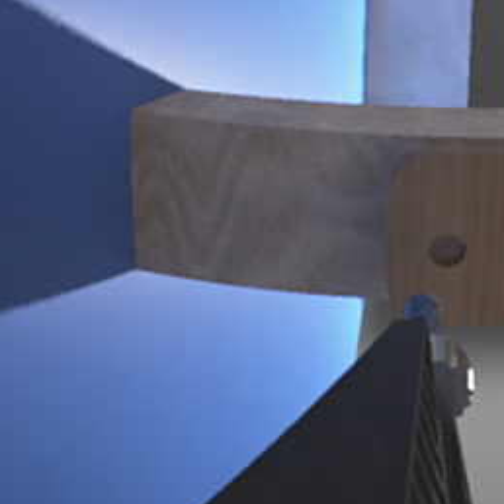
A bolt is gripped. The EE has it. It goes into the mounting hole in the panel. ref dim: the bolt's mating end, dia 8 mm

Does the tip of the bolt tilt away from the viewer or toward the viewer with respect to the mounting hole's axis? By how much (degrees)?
Can't tell exactly from this view: probably between 25° toward and 8° away. I'd look again from closer, or from another side.
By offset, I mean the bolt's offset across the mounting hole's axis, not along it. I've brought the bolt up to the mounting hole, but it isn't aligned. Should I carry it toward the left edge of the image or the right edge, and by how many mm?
The right edge, 6.1 mm
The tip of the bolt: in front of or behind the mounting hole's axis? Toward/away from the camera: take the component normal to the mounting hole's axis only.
behind
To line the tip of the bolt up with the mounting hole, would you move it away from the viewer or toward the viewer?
toward
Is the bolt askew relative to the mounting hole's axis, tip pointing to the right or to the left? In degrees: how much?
Can't tell exactly from this view: somewhere between 10° left and 19° right. I'd look again from closer, or from another side.
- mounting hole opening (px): (447, 251)
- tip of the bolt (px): (422, 306)
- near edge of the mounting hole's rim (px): (446, 234)
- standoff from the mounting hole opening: 12.5 mm
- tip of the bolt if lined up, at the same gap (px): (449, 272)
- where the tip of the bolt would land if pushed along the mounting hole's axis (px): (422, 283)
